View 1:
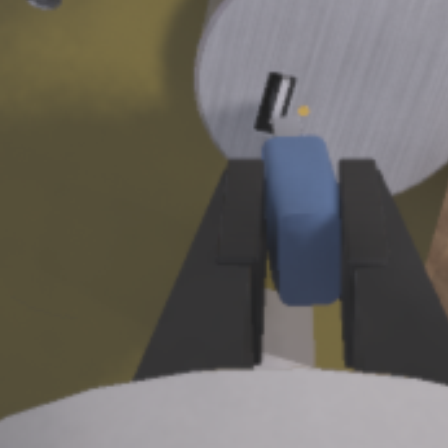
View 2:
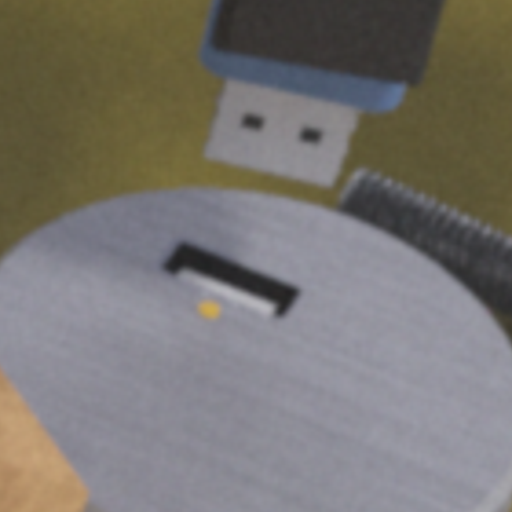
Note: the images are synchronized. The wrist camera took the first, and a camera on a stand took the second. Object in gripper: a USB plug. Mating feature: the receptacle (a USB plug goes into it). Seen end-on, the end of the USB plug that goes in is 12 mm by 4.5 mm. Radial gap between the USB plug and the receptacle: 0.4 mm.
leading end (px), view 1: [286, 147]
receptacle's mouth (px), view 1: [274, 103]
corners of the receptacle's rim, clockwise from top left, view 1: [269, 70], [297, 77], [280, 135], [253, 129]
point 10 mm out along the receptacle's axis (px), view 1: [274, 130]
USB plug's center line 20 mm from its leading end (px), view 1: [299, 213]
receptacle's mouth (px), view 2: [231, 279]
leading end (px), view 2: [270, 156]
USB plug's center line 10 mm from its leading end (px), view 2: [297, 76]
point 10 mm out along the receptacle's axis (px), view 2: [253, 198]
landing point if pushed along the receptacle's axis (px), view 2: [232, 295]
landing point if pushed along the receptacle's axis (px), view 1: [286, 101]
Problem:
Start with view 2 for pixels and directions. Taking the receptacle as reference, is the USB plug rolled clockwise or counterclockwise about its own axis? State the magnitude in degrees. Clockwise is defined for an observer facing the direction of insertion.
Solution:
15° counterclockwise
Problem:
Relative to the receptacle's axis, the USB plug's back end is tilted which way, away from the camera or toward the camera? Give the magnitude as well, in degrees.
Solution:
6° toward
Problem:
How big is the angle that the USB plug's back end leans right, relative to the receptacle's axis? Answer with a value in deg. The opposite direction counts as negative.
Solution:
+2
